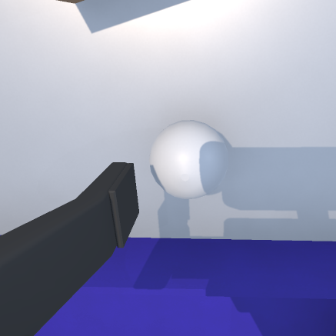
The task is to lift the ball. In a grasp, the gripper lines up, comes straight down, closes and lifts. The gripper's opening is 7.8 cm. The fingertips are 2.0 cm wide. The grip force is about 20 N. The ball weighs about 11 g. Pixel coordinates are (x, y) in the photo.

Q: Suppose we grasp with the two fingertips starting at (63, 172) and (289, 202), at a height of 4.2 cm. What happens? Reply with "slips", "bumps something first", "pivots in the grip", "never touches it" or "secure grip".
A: never touches it
